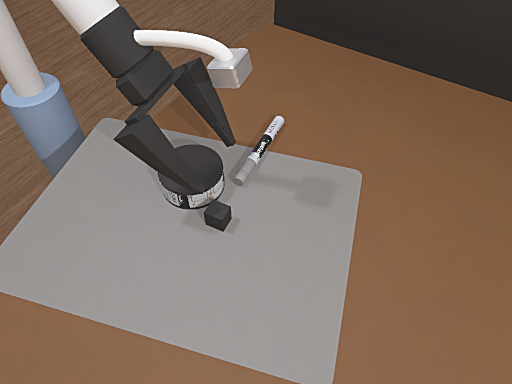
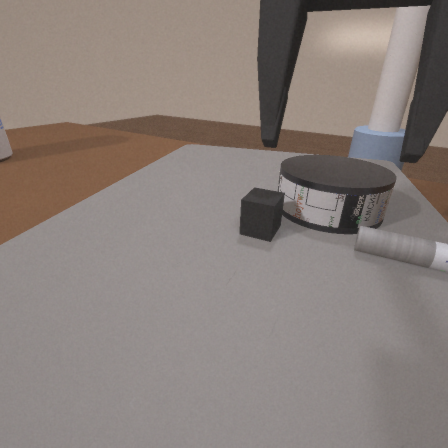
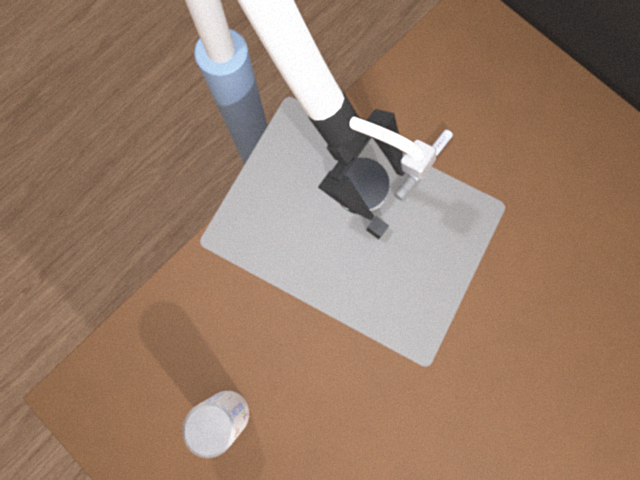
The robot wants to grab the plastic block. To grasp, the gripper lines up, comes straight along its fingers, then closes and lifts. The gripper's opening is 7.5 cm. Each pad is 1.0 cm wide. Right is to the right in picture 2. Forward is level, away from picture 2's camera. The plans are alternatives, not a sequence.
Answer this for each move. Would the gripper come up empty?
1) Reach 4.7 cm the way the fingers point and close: Yes
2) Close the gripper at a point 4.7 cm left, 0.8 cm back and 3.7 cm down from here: No
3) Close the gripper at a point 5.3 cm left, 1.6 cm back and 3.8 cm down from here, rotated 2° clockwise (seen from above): No
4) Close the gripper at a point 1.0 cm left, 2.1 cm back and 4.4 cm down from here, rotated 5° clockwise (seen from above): Yes
